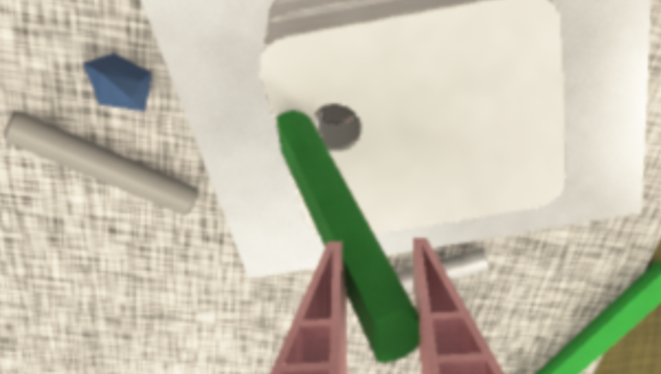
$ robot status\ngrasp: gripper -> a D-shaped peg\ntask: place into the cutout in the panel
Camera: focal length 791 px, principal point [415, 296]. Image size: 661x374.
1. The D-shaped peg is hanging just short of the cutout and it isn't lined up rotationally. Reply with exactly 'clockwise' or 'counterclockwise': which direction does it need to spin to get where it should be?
counterclockwise
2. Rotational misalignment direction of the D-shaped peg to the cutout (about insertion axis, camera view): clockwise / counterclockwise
clockwise
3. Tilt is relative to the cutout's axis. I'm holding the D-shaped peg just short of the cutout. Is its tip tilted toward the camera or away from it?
Away from the camera.
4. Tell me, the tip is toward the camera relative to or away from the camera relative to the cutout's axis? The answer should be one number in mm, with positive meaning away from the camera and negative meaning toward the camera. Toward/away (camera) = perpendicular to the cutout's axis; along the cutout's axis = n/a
0
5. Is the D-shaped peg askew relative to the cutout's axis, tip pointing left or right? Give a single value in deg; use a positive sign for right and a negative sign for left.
-16
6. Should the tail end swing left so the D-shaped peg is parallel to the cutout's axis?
Yes
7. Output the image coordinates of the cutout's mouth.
[335, 128]
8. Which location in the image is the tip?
[291, 131]
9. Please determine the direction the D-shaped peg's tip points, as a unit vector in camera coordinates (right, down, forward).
[-0.34, -0.60, 0.72]
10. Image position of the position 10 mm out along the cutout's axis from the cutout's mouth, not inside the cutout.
[334, 145]
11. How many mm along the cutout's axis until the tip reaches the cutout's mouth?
4 mm
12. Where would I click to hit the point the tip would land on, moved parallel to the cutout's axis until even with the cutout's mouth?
[291, 124]
